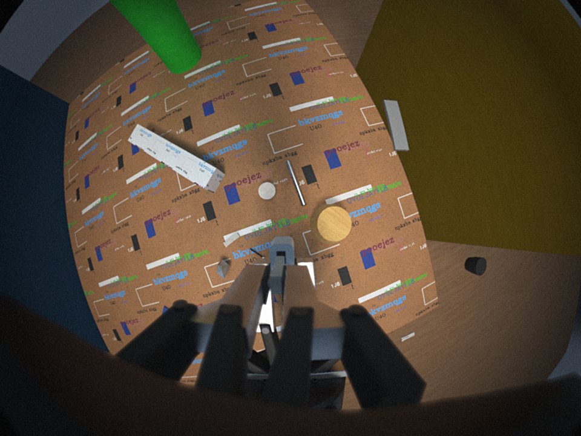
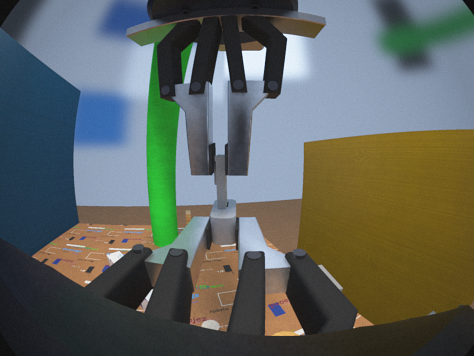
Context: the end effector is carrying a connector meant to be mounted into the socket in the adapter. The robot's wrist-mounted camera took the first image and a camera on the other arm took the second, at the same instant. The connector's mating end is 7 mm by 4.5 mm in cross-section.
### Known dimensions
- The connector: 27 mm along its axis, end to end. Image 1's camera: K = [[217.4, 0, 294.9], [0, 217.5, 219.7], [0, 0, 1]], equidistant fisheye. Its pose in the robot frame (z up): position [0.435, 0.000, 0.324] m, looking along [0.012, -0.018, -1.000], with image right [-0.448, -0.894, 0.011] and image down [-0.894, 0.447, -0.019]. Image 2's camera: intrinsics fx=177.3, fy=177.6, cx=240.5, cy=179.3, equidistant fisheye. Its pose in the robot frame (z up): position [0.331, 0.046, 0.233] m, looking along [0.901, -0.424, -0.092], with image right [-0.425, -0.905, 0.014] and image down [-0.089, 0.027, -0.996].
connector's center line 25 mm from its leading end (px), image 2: (221, 160)
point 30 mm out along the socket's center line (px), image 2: (222, 150)
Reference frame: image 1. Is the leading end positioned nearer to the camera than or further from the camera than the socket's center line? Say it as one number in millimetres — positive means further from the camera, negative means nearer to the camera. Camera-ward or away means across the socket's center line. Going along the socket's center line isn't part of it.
3
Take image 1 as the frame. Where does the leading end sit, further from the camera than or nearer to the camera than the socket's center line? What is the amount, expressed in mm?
further, 3 mm
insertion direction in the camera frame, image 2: [0.00, 0.96, 0.28]
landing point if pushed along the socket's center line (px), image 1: (280, 262)
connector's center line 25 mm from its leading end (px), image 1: (276, 283)
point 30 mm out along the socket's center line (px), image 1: (277, 282)
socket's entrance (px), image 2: (223, 204)
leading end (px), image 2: (222, 206)
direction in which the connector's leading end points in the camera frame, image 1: [-0.01, -0.17, 0.99]
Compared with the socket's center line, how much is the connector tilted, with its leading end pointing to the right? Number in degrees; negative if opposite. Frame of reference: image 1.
0
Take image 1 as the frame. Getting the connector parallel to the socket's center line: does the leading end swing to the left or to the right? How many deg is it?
0 degrees
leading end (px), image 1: (280, 262)
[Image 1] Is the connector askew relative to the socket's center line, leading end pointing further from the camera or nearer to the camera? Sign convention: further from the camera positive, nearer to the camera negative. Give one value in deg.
0
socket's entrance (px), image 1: (281, 257)
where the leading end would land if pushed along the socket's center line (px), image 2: (222, 206)
